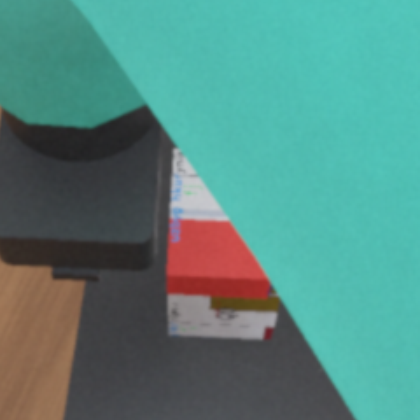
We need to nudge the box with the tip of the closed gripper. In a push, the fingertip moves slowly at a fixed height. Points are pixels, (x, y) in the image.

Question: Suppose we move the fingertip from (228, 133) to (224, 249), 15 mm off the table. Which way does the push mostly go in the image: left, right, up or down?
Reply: down

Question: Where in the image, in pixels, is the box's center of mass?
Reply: (224, 248)

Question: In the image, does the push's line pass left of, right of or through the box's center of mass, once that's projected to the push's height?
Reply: Through it

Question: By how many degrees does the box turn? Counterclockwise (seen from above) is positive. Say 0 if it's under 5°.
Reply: 0
